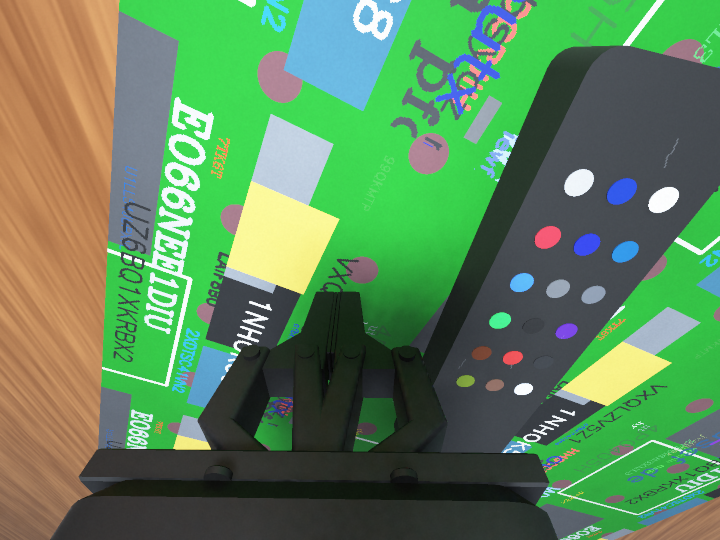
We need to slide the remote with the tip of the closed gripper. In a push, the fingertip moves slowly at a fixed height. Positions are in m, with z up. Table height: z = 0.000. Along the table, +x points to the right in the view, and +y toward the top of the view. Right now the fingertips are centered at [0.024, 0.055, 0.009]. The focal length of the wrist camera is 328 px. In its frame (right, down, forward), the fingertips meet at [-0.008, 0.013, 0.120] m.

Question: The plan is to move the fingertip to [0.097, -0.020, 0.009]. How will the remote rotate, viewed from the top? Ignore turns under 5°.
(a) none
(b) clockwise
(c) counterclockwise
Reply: c
